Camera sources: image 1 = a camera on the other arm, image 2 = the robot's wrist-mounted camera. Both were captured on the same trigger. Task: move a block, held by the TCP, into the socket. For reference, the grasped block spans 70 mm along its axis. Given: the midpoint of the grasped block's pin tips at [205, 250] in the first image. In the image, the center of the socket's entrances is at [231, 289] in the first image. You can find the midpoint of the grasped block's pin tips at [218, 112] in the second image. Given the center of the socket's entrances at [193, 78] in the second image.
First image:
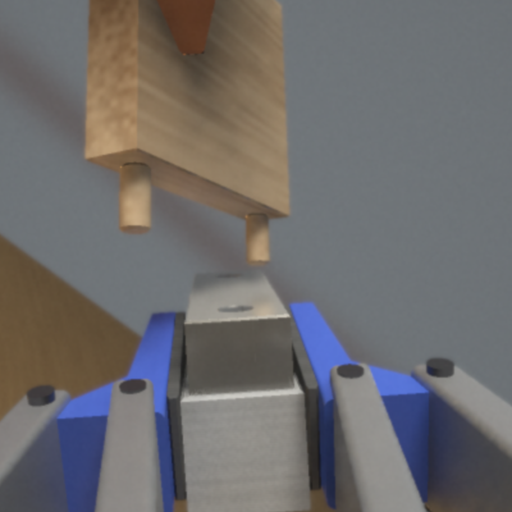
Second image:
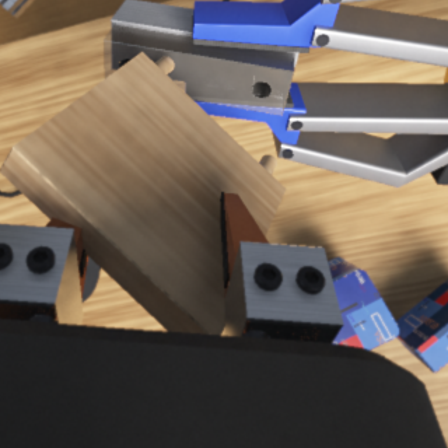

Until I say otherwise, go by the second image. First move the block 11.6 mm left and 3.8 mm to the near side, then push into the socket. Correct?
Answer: No. Tilt the block's rear end 15 deg right, pivoting on its leading end. Roll it 30 deg counterclockwise, as seen from its rear end. Then make that move, and guide it straight in.
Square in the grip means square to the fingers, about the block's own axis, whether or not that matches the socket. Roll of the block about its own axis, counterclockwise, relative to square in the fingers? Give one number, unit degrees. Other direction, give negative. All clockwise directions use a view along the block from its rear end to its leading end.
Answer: -31
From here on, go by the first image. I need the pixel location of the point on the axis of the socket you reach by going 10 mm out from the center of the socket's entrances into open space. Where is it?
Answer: [228, 245]
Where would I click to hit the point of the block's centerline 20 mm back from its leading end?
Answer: [204, 158]
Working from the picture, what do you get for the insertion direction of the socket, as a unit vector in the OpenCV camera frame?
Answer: [0.06, 1.00, 0.06]
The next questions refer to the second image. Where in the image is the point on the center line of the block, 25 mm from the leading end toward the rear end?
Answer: [187, 150]
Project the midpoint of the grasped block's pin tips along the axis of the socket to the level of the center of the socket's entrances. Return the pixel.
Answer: [222, 95]
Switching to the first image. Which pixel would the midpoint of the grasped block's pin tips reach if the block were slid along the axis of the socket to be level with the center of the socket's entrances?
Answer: [209, 299]
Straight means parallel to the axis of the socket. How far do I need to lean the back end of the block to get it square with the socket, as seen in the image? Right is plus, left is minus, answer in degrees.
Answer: -3°
